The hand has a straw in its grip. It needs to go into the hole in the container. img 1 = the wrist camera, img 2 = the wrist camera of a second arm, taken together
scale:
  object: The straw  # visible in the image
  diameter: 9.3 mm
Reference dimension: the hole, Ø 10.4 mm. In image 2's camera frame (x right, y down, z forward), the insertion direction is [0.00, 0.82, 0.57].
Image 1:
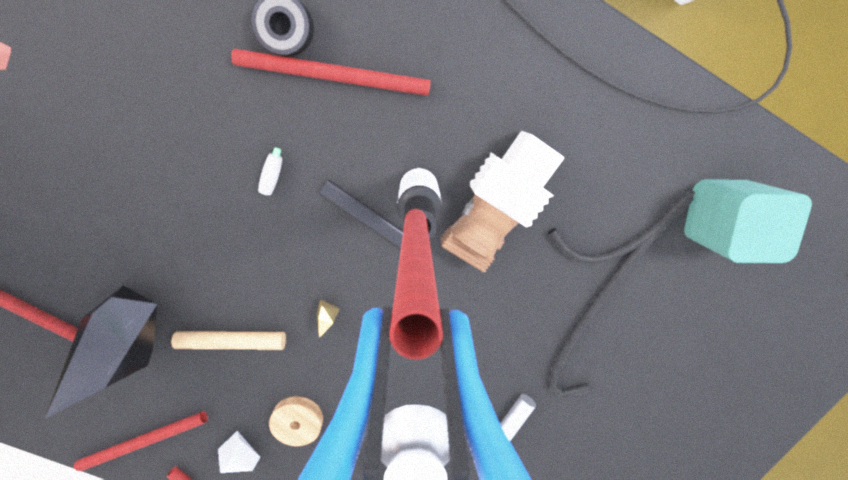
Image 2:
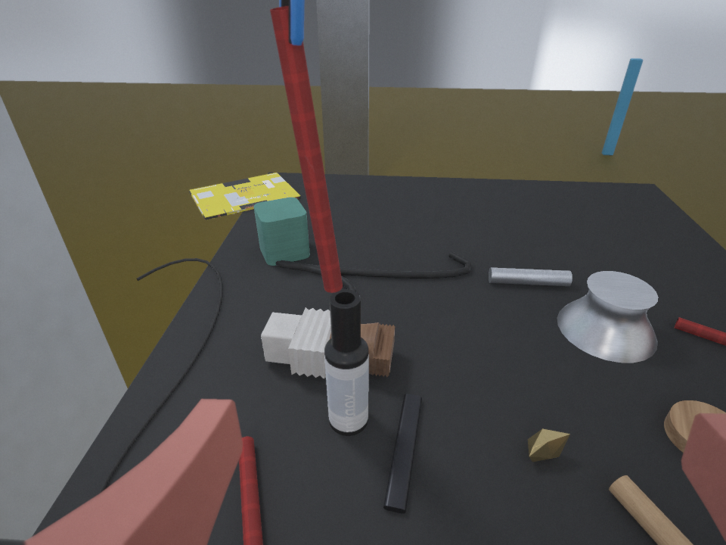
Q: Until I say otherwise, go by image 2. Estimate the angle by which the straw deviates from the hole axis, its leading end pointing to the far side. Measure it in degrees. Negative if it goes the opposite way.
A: 2

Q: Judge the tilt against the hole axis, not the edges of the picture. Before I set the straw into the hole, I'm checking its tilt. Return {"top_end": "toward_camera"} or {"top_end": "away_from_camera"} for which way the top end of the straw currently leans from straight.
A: {"top_end": "toward_camera"}

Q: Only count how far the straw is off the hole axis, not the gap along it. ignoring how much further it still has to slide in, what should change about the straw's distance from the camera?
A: make it farther

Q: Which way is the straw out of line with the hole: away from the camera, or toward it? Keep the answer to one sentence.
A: It is out of line toward the camera.

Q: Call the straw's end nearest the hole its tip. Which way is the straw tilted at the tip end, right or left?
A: Right

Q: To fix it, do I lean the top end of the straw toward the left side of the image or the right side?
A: Right side

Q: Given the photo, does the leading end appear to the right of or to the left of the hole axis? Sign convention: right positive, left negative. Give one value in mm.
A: -5.6

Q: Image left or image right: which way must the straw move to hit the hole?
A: Image right
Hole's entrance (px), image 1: (420, 226)
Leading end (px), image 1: (415, 219)
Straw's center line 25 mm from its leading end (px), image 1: (415, 230)
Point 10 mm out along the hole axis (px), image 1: (420, 233)
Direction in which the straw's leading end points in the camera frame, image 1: [-0.02, -0.21, 0.98]
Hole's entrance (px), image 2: (344, 298)
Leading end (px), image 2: (333, 286)
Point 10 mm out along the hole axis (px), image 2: (344, 282)
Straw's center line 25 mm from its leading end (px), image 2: (325, 244)
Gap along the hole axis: 10.8 mm
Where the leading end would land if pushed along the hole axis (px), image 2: (334, 303)
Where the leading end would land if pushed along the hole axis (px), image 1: (415, 213)

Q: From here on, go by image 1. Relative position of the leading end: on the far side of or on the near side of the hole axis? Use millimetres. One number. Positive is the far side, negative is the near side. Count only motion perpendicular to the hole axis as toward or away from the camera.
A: -6.7

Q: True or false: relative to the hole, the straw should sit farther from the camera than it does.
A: True

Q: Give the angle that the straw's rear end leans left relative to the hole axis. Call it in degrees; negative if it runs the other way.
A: 0
